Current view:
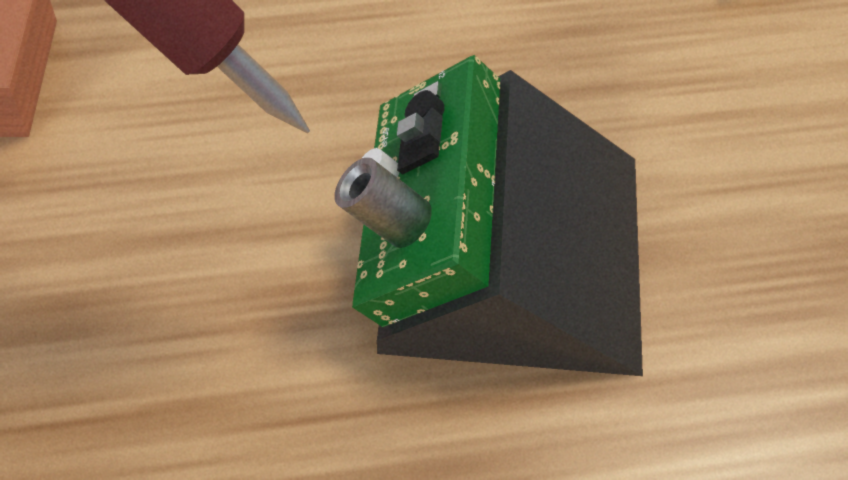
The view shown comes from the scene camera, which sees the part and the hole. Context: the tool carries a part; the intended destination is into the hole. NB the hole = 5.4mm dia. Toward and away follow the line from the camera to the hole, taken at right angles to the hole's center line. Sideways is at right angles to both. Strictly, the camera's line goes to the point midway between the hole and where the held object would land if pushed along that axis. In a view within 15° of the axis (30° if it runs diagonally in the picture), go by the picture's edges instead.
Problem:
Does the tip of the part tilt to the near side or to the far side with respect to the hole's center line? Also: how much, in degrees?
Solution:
near side, 9 deg

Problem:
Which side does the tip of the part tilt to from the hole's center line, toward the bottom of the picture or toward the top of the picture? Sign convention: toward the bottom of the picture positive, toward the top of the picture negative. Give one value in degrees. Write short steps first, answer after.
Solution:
Tip at (308, 131)
20 mm back along its center line: (222, 50)
If it were straight, that would be at (219, 64)
The difference has a component of 13.1 px toward the top of the picture
At about 6.24 px/mm, that's 13.1 / 6.24 = 2.1 mm
Its tail end leans asin(2.1 / 20) = 6° that way, so its tip points toward the bottom of the picture
Final answer: 6

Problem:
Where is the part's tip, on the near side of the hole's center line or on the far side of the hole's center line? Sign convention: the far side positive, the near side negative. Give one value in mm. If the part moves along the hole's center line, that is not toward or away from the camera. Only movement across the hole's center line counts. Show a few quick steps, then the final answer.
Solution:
Tip at (308, 131), hole at (355, 182)
Gap along the axis ≈ 14.8 mm
Pushed straight in, it lands at (368, 176)
Its miss has a component of 6.8 px to the near side
Scale that way ≈ 2.95 px/mm
Offset = 6.8 / 2.95 = 2.3 mm
Final answer: -2.3

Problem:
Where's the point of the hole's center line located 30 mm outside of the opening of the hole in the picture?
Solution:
(229, 88)

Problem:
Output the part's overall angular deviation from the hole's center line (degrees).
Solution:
11 deg
